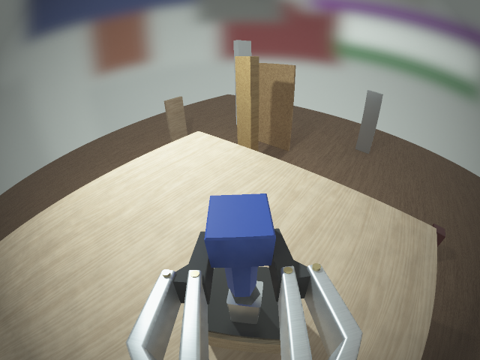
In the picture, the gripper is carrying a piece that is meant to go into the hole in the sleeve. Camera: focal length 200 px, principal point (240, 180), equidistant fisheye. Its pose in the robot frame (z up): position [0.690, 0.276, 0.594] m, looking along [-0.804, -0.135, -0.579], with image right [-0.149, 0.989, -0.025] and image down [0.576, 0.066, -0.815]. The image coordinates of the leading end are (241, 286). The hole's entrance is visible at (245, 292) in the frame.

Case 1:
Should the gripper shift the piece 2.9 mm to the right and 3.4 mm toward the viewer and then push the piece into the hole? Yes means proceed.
No. Turn the piece 10° clockwise, as seen from its back end. Then make that move, and push it straight in.

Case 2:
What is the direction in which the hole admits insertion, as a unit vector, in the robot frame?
[0.00, 0.00, -1.00]

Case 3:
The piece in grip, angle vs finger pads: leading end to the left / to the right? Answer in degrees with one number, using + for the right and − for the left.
0

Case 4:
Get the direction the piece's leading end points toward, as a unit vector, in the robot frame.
[0.02, 0.00, -1.00]

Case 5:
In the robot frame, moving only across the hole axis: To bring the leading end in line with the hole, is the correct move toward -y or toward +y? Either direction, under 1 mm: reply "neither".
+y

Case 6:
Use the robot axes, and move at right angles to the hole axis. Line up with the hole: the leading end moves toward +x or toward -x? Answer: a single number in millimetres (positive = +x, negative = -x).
2.8
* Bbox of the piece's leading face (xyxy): [230, 277, 253, 296]
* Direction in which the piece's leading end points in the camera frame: [0.02, 0.82, 0.57]

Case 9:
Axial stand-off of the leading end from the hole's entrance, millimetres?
Can't tell exactly at this size: about 3 to 23 mm. A closer look would help.
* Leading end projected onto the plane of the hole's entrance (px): (242, 289)
